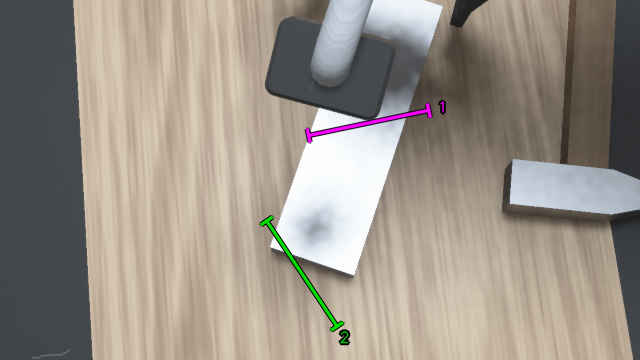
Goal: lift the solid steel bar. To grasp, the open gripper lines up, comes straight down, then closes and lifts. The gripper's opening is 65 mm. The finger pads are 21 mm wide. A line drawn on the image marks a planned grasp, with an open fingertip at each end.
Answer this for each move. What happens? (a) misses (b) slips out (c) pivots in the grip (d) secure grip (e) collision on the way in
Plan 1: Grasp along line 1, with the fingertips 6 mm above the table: e
